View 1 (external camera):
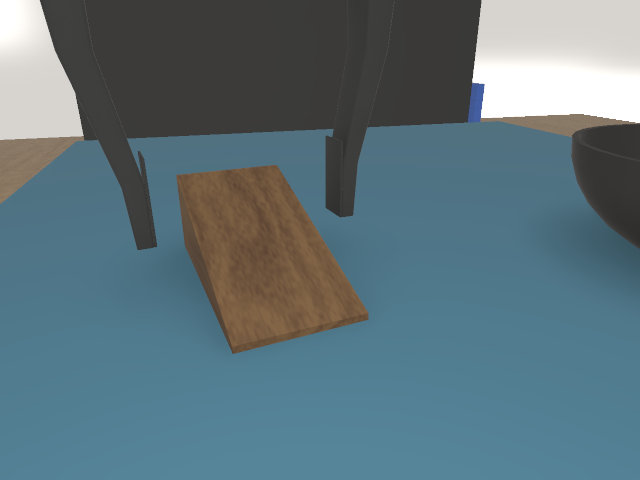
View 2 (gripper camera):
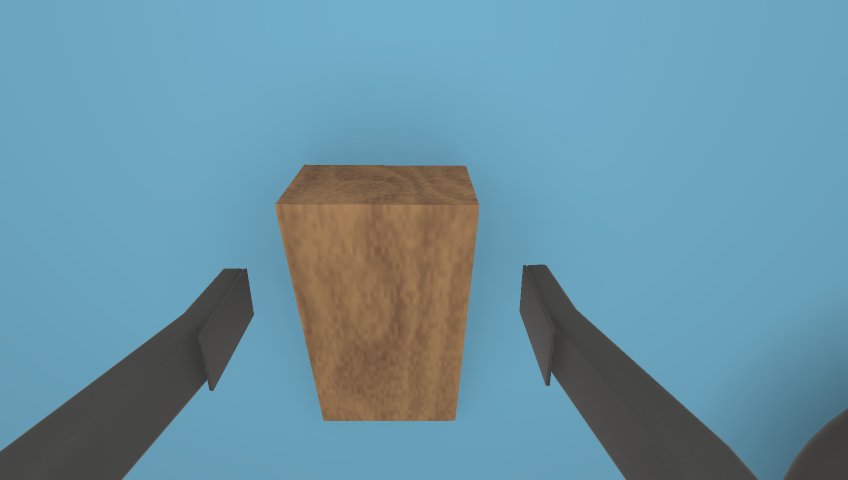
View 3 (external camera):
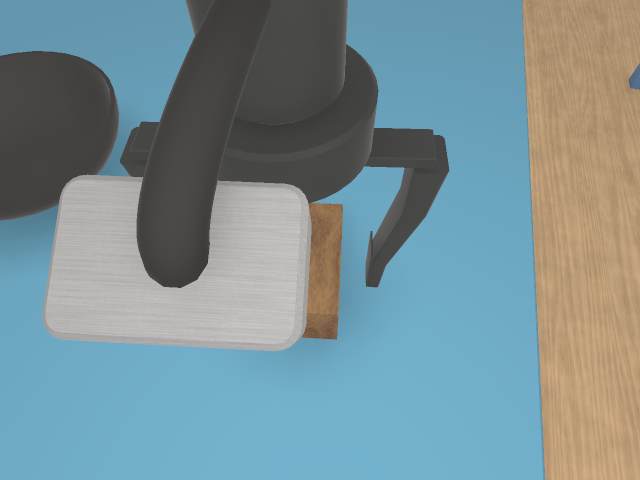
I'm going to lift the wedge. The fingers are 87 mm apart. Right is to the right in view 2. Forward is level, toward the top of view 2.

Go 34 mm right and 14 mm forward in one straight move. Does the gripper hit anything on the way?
Yes.
